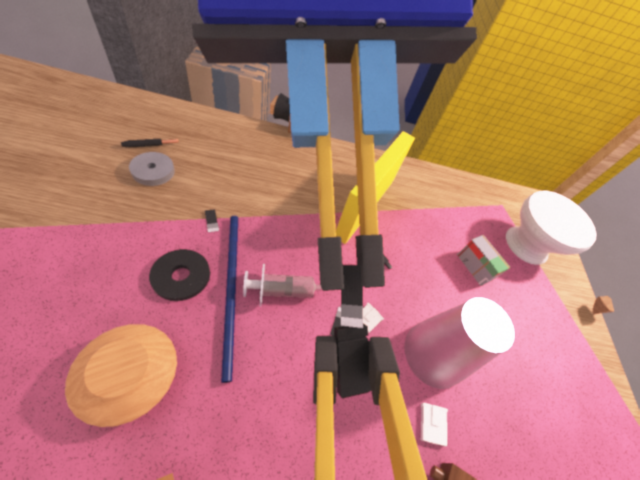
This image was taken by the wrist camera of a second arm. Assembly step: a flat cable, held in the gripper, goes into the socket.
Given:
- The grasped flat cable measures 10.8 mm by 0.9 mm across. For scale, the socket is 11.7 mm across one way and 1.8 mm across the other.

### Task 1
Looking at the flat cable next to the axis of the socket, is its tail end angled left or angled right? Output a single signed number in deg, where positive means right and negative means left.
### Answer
3
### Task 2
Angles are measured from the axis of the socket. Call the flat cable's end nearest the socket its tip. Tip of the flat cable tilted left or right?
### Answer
Left
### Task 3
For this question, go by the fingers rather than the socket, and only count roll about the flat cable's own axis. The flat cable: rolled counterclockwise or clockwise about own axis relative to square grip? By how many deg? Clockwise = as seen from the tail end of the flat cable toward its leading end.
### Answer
Clockwise, 29°
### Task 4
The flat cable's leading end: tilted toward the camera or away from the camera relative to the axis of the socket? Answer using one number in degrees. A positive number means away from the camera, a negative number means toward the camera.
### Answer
-1
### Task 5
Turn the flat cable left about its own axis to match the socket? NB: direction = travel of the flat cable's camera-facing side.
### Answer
No
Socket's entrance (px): (350, 326)
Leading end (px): (351, 326)
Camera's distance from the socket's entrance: 15.6 cm
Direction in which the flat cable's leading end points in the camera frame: [0.01, 1.00, 0.02]
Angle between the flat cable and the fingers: 3°
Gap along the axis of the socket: 0.4 mm
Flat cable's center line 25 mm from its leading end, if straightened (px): (349, 273)
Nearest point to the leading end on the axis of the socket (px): (350, 325)
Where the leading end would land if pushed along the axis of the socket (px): (351, 327)
